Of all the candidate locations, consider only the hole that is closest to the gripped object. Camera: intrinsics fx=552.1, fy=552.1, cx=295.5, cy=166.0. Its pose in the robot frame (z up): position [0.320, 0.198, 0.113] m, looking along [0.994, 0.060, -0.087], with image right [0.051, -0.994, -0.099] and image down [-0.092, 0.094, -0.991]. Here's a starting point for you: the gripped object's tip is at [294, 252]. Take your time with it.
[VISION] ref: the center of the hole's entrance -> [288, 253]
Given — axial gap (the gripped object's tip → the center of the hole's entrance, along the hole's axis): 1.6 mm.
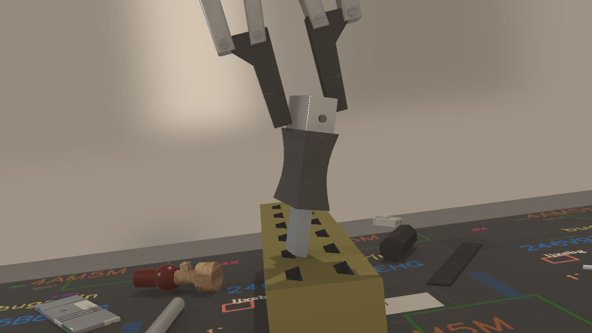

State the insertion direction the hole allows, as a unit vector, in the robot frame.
[0.00, 0.00, -1.00]

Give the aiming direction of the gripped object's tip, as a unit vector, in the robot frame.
[-0.03, 0.21, -0.98]

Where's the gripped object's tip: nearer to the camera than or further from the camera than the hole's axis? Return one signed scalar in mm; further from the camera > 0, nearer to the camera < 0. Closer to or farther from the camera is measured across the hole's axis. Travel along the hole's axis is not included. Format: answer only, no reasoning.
-6

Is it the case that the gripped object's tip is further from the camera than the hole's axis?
no

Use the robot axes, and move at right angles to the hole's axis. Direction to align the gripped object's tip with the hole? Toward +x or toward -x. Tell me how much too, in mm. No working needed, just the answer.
+x, 6 mm

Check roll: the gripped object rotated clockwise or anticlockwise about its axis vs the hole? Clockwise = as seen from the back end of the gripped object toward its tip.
anticlockwise

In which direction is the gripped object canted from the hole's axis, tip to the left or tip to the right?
left

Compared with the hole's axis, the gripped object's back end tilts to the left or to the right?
right
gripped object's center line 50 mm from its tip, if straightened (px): [283, 143]
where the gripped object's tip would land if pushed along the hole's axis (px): [294, 255]
